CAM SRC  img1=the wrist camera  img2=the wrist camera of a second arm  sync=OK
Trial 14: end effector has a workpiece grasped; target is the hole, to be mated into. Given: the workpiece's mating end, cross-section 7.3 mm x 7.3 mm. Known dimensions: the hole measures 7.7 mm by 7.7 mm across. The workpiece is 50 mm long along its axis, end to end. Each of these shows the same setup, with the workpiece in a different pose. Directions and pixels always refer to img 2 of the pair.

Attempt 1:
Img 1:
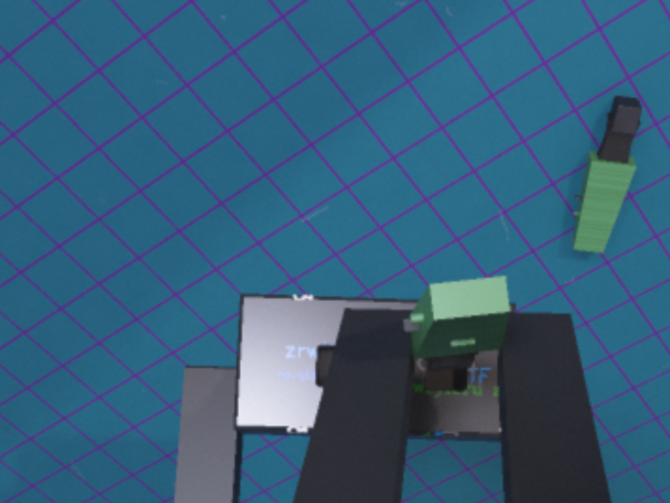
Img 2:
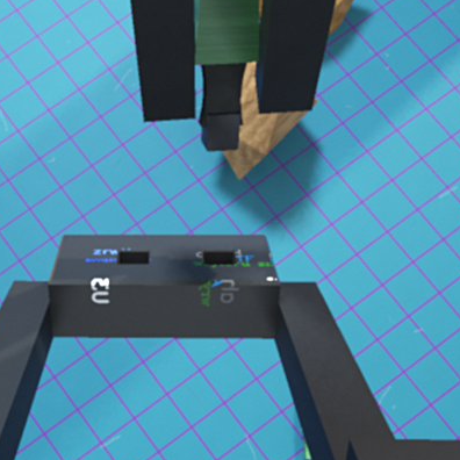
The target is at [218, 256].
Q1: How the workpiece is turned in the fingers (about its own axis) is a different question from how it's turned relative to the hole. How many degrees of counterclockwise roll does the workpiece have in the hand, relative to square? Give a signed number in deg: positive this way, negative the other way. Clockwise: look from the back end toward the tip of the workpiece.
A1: +8.3
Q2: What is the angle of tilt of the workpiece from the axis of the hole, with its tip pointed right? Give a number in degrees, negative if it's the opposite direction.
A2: +0.2

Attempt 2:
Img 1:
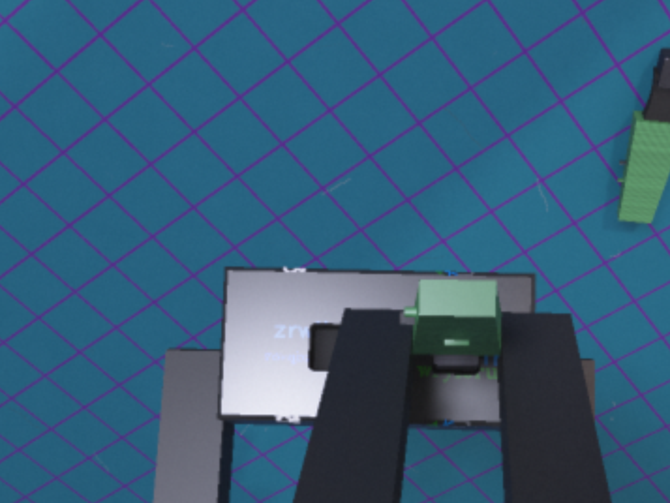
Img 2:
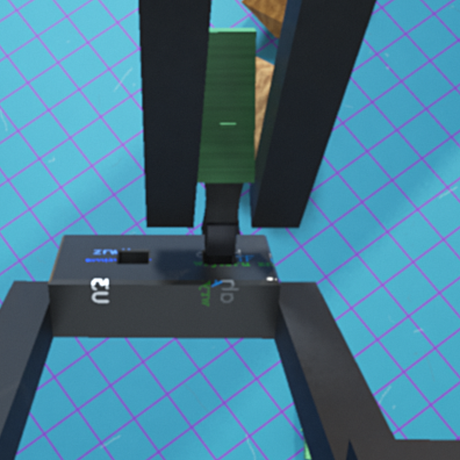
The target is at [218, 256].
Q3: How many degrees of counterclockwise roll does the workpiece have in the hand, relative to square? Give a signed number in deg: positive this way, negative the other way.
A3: 0.0
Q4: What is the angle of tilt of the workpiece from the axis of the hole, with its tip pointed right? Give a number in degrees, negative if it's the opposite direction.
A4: 0.0

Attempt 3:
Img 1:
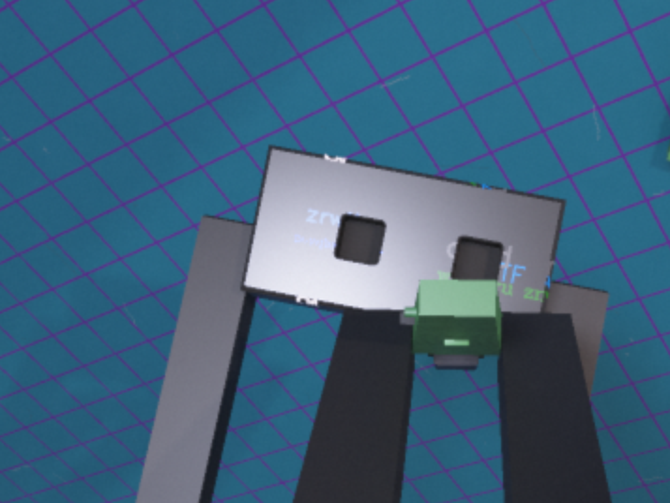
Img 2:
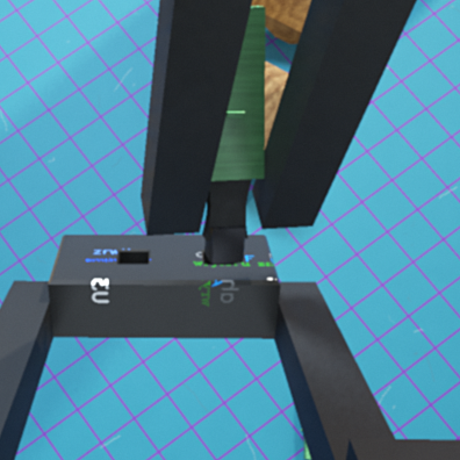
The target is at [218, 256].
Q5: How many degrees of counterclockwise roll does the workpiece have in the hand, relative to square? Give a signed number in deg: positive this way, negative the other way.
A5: 0.0
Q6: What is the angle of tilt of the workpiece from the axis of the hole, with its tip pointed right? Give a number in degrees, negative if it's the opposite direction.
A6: +0.4

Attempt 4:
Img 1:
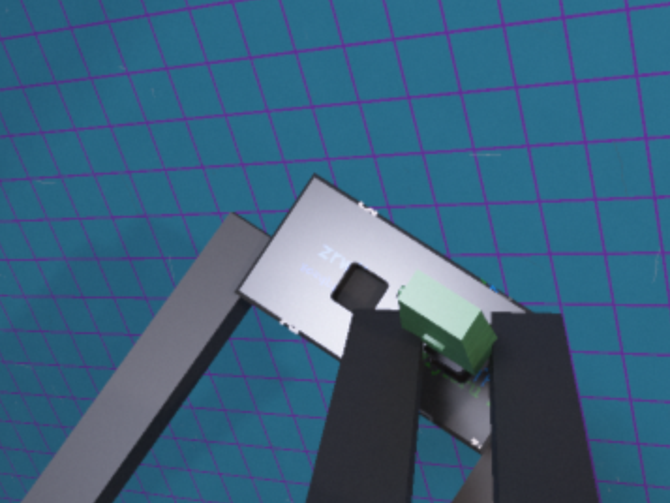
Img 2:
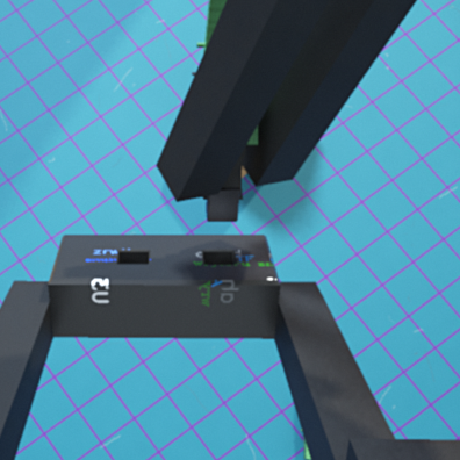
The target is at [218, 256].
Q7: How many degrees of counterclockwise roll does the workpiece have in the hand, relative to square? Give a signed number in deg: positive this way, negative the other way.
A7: -31.8
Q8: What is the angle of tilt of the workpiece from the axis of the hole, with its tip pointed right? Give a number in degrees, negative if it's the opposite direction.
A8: 0.0

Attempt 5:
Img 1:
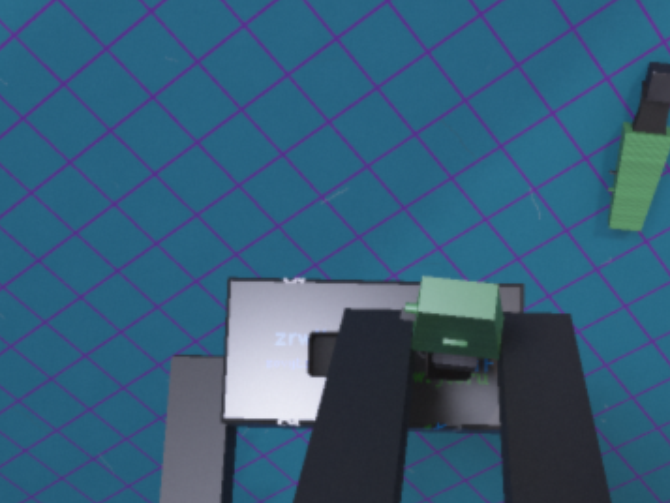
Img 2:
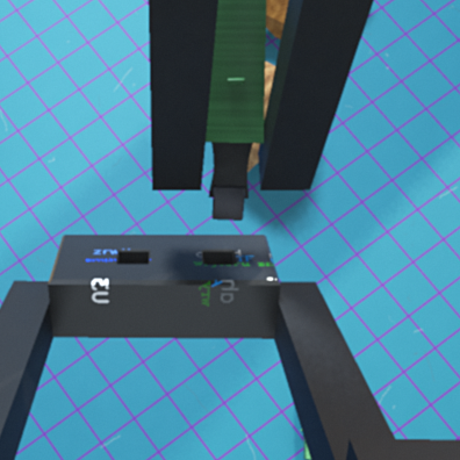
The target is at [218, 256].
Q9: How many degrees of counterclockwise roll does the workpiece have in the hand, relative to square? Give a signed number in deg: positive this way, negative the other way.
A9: -4.9
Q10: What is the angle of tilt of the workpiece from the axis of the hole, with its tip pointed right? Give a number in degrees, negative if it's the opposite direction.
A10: 0.0
